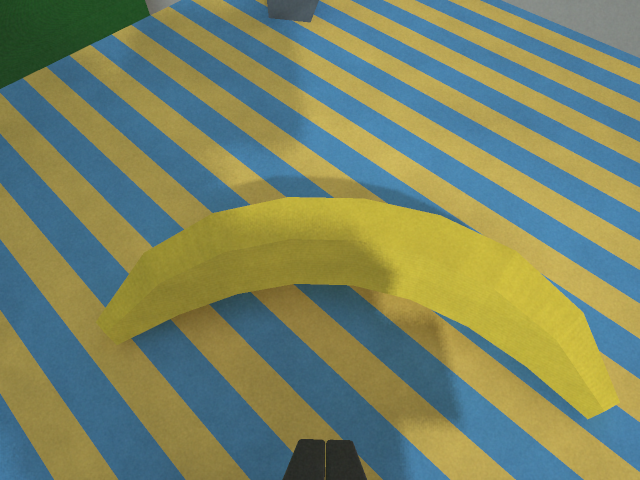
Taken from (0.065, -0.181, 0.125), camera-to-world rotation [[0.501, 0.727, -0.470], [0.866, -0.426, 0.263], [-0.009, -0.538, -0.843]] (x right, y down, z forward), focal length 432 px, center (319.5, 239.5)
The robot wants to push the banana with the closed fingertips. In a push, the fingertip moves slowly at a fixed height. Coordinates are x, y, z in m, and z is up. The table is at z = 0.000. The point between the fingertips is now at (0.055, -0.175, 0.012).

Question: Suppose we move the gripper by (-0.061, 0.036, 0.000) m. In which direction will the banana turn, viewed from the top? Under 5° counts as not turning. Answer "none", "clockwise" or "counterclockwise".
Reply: clockwise
